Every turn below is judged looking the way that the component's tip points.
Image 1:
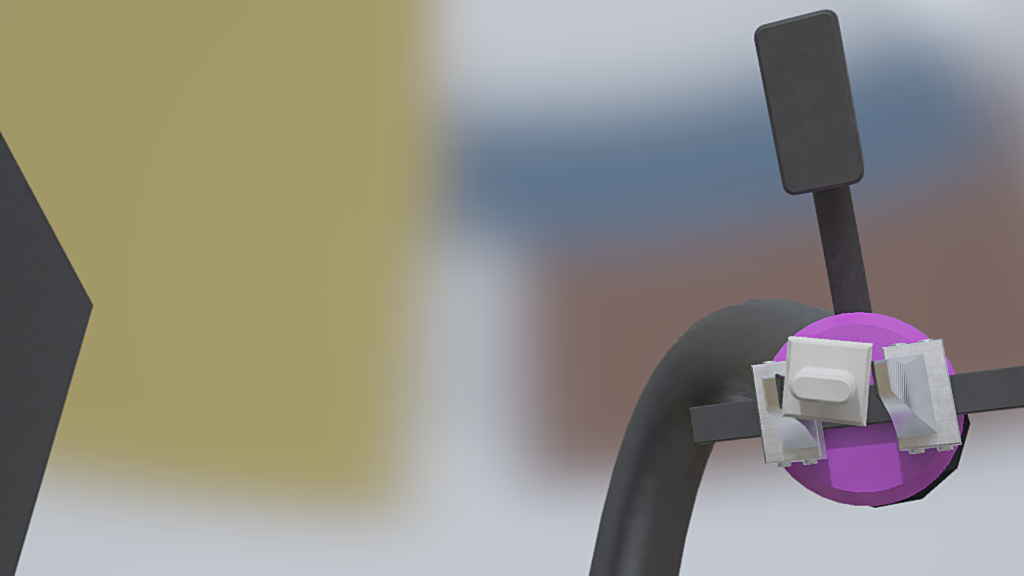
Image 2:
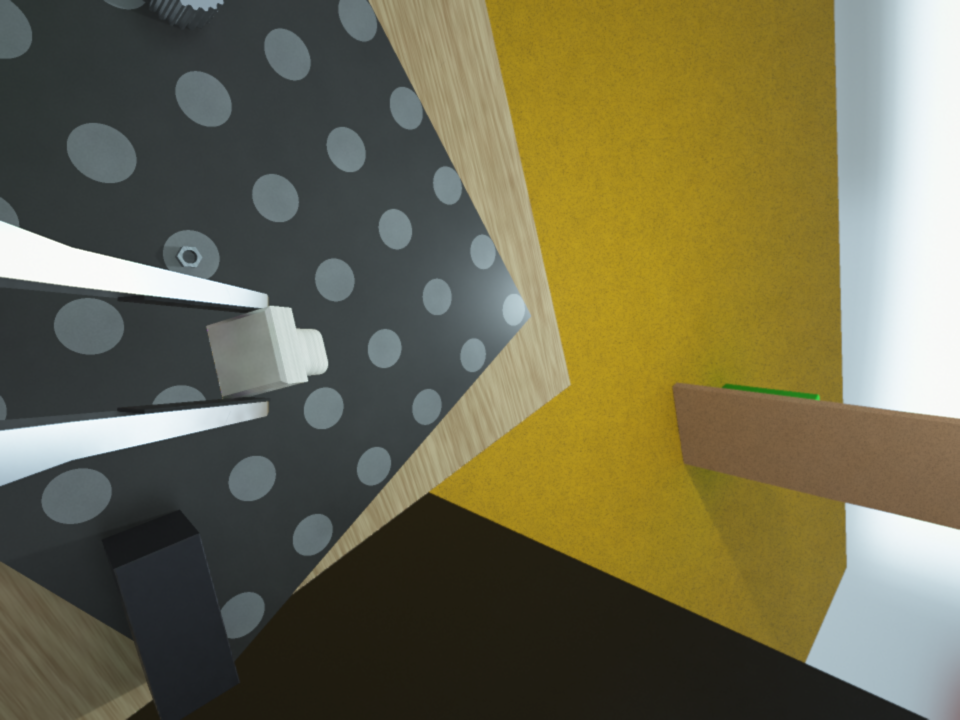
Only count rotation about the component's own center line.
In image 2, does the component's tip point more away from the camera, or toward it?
Away
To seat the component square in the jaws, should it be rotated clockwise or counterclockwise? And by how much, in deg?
Clockwise, 14 deg
